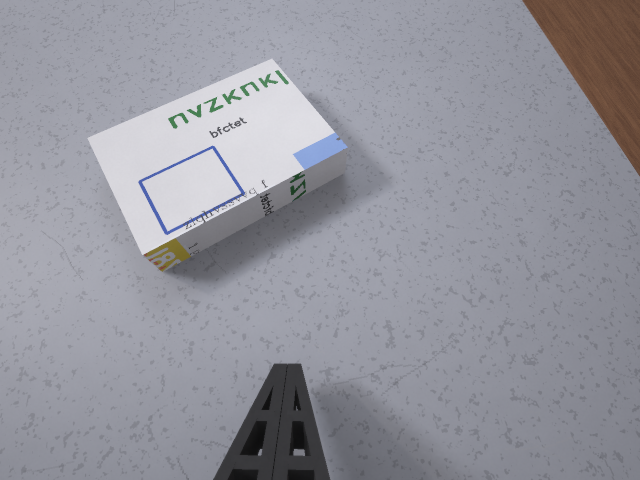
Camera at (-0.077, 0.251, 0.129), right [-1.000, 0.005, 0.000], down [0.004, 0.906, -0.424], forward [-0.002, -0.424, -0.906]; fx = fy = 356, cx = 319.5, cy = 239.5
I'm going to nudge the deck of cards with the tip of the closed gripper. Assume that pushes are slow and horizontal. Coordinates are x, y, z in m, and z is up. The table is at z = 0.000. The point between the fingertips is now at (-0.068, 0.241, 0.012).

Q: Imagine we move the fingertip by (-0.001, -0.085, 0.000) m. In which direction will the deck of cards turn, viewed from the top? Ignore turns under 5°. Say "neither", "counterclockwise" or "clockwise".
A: counterclockwise
